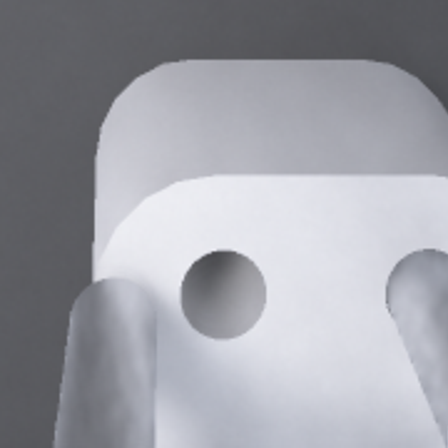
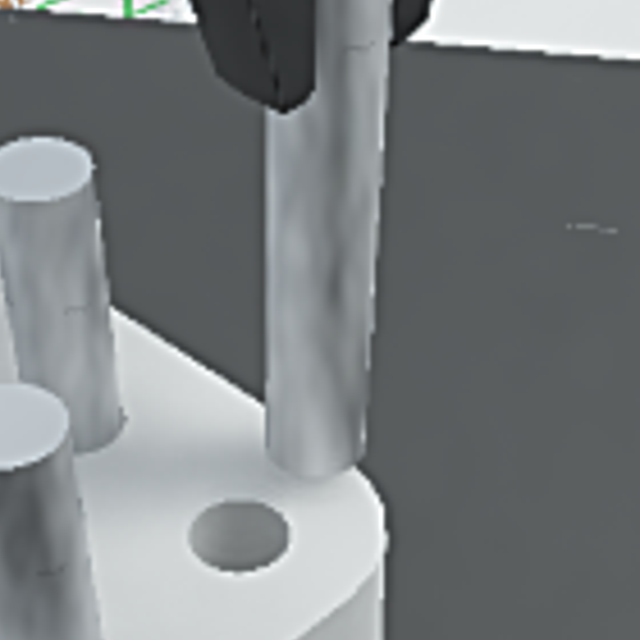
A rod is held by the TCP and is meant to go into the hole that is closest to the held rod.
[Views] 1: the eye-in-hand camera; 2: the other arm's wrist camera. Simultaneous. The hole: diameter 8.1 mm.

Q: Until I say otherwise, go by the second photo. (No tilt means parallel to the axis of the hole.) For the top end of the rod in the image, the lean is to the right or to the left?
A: right
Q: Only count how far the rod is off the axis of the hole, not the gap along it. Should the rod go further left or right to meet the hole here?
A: left
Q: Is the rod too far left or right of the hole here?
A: right
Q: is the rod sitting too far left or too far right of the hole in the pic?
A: too far right
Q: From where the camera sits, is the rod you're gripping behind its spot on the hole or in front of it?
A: Behind
